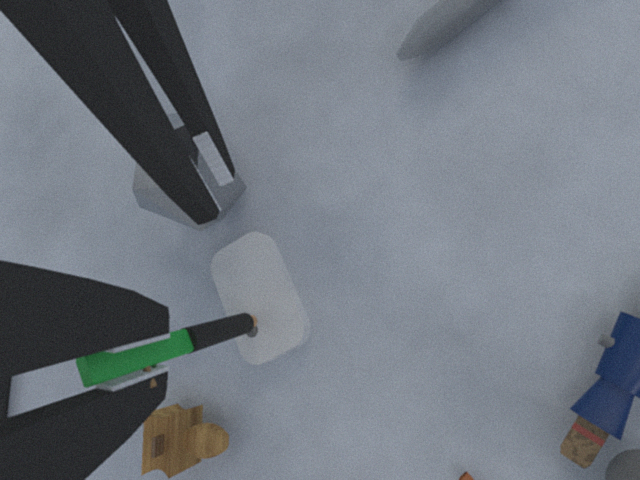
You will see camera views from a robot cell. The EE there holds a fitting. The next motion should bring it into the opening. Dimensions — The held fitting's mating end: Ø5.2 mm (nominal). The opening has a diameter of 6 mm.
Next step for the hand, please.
Tilt the fitting's rear end 8 deg toward the top of the picture, pivoting on its tip. Shift the fitting 4 mm toward the bottom of the picture and 1 mm to the far side. Then slide it straight in.
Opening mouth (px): (251, 330)
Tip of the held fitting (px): (252, 321)
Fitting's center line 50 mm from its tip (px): (169, 345)
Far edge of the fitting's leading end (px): (246, 321)
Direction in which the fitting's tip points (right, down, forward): [0.34, 0.03, 0.94]
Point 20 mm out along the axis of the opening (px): (224, 331)
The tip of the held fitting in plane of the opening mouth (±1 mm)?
Yes
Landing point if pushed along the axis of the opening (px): (253, 321)
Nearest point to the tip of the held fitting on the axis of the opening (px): (250, 330)
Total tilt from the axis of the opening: 8 deg
